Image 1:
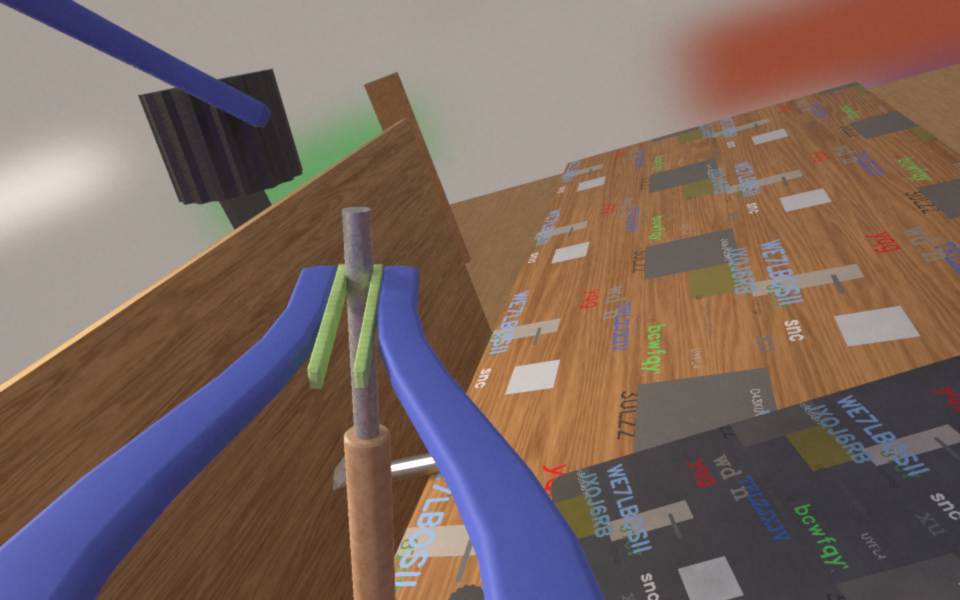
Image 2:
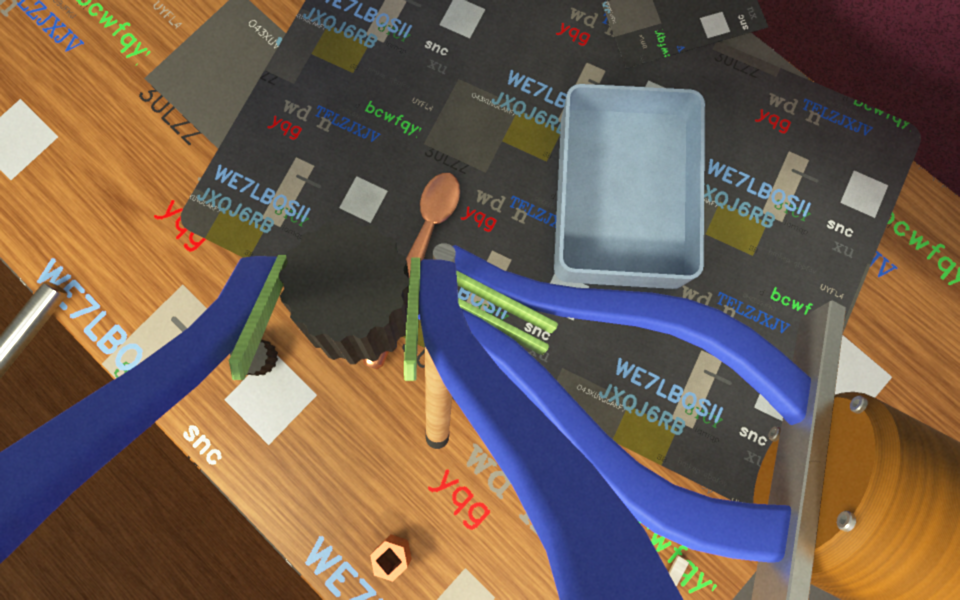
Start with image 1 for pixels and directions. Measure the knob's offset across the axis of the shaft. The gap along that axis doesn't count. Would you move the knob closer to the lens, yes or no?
Yes

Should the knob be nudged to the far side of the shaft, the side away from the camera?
No

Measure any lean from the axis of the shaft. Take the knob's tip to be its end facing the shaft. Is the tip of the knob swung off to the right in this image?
Yes.

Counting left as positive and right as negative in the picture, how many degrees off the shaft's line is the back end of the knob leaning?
12°

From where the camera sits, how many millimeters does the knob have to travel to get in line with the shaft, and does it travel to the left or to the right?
23.0 mm, to the right
